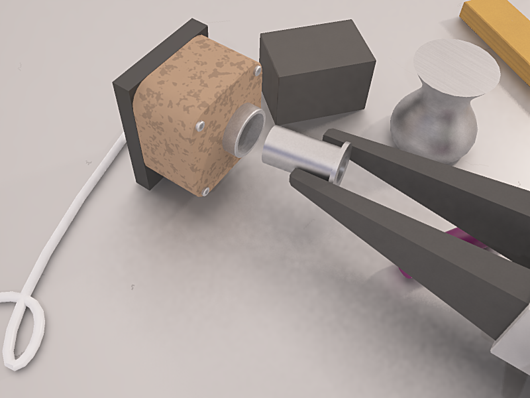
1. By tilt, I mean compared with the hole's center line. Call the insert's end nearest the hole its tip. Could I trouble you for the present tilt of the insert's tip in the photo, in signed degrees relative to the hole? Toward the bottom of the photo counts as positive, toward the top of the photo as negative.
+8°

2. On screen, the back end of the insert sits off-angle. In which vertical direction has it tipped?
Up

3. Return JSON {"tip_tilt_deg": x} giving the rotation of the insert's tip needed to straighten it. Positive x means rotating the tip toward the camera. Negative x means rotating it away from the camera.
{"tip_tilt_deg": -4}

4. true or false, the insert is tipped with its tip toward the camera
true
